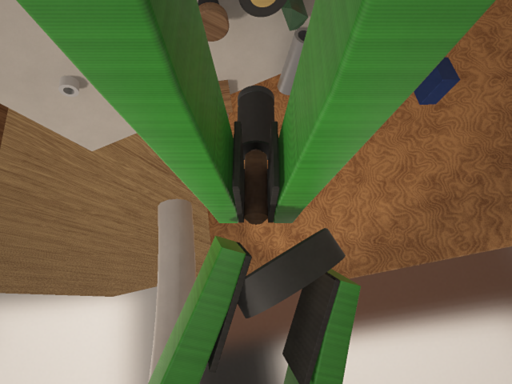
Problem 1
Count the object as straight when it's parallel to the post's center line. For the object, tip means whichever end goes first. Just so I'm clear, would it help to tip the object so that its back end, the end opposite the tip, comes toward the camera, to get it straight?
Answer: Yes
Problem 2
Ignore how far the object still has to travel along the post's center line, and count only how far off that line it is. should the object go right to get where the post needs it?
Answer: no
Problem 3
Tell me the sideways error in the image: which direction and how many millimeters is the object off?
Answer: Right, 8 mm
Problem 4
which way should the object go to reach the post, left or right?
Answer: left
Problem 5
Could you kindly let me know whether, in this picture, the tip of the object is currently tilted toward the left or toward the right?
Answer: The tip is tilted toward the left.
